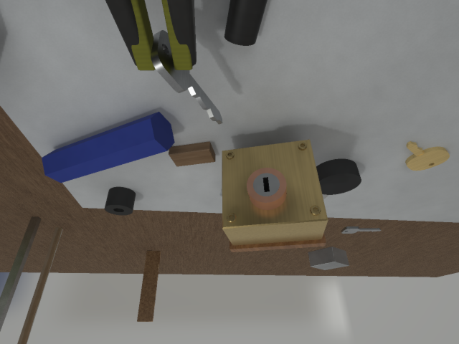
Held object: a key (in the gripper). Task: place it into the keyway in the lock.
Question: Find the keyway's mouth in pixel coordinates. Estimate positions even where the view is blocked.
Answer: (266, 184)
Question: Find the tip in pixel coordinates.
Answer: (220, 121)
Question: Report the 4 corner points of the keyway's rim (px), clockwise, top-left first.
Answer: (262, 177), (268, 177), (269, 191), (264, 192)
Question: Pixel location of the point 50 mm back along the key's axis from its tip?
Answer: (155, 42)
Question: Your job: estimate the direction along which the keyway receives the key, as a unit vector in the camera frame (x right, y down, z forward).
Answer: [0.20, 0.51, 0.84]
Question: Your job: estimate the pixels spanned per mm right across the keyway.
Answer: 1.9
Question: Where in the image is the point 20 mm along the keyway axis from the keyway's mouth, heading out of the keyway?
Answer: (263, 164)
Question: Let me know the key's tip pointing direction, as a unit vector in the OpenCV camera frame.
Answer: [0.46, 0.43, 0.78]
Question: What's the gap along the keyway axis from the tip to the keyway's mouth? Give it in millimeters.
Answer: 28 mm
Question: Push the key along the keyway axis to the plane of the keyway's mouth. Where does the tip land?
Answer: (230, 153)
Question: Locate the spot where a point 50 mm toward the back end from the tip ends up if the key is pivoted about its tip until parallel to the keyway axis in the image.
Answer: (190, 27)
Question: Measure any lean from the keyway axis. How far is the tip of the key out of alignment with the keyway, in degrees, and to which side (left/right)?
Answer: 15.8 degrees, right
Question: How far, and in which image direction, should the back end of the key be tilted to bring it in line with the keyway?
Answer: 15.8° to the right
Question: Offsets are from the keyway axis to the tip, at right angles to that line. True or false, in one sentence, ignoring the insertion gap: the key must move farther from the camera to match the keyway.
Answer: False, it must not move farther from the camera.
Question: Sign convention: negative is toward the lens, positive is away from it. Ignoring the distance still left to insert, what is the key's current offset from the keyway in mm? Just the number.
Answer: 26
